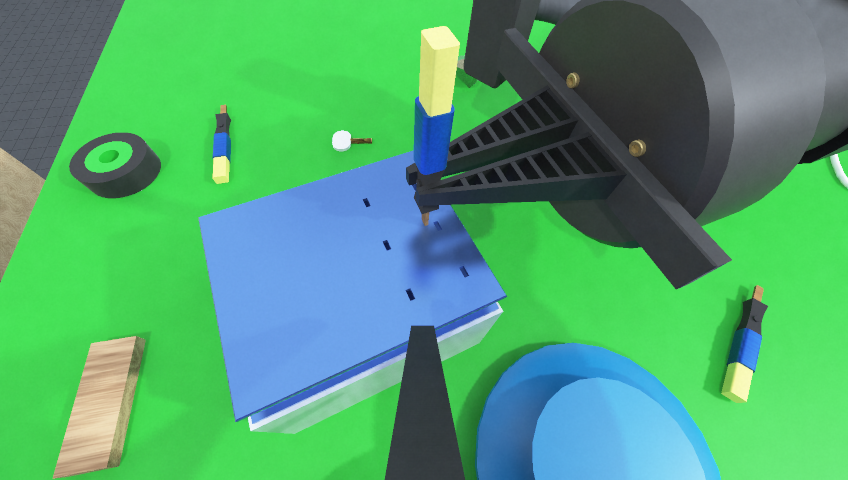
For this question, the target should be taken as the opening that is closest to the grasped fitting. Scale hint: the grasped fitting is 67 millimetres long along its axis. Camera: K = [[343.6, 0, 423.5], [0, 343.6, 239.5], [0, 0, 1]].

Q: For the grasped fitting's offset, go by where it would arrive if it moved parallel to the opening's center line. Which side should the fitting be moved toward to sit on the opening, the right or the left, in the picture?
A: right
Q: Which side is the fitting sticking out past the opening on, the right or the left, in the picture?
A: left
